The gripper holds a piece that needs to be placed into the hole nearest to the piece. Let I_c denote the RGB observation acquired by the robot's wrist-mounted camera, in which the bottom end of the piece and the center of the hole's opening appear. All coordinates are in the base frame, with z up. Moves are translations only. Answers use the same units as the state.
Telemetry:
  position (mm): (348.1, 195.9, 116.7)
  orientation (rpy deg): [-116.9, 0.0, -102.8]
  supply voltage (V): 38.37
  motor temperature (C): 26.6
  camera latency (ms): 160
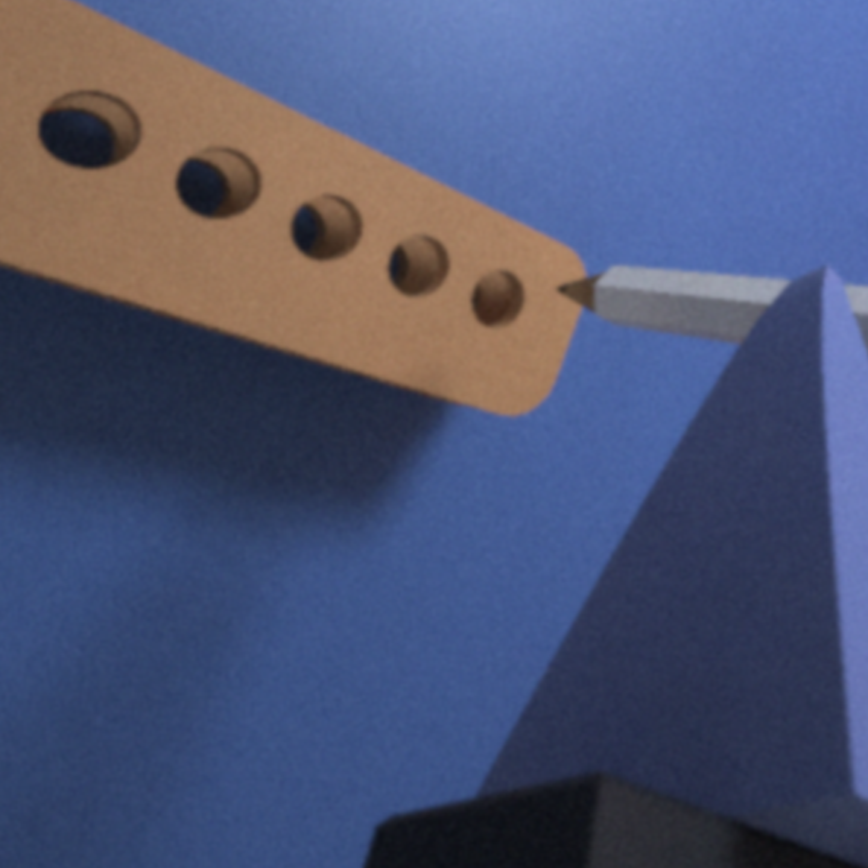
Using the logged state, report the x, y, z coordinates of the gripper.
(348.1, 195.9, 116.7)
